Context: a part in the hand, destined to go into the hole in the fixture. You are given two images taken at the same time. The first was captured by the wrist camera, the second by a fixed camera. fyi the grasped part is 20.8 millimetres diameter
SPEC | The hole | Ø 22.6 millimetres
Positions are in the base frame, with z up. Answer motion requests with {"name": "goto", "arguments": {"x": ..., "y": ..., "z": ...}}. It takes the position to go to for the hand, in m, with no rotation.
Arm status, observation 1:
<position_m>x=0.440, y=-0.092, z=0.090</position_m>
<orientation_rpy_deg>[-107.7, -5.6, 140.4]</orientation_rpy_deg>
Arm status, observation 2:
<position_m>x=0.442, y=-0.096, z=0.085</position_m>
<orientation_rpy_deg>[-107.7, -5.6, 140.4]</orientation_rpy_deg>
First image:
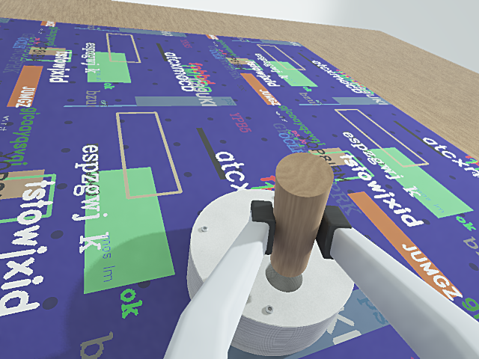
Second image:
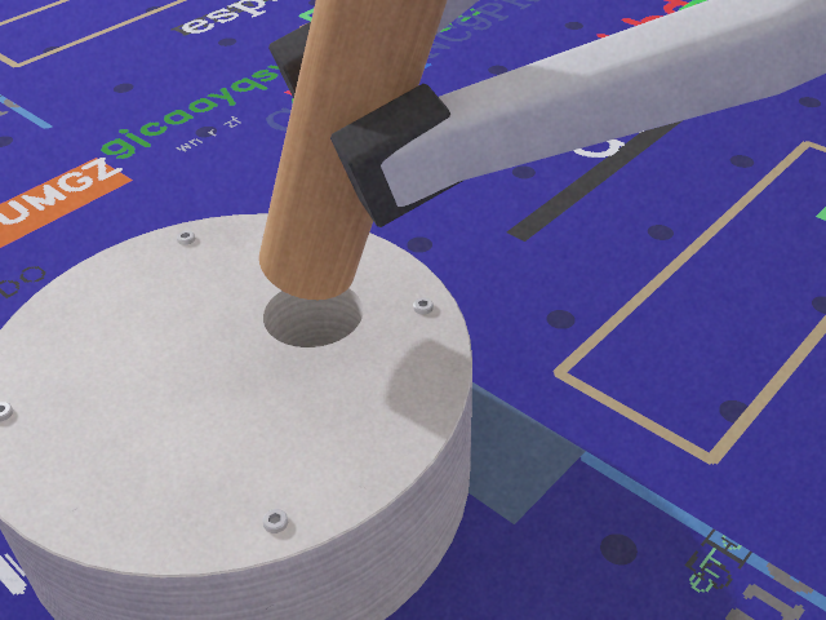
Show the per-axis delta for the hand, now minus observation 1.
x=0.002, y=-0.004, z=-0.005
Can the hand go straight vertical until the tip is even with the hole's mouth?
{"name": "goto", "arguments": {"x": 0.442, "y": -0.096, "z": 0.070}}
